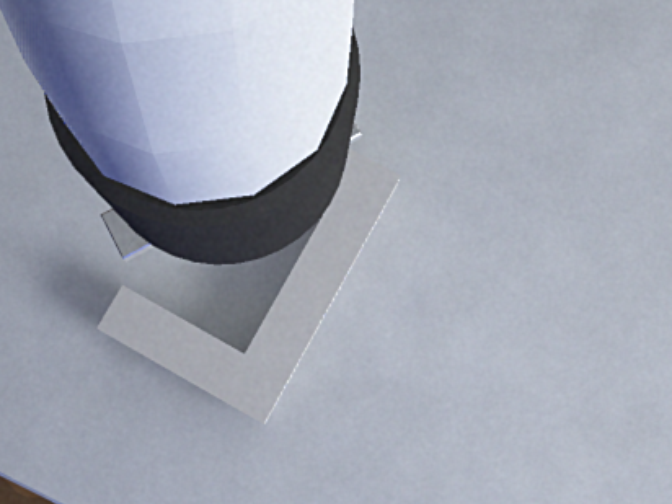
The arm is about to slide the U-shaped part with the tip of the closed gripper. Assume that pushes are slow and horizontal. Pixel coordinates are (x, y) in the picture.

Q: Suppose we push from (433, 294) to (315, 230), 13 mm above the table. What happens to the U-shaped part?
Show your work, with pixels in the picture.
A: In the picture, it goes mostly left.
The center of mass is at (271, 265).
The push's line passes above the center of mass.
Pushing left, above the center of mass, turns it counterclockwise.
Answer: It slides, and turns counterclockwise by about 15° (seen from above).
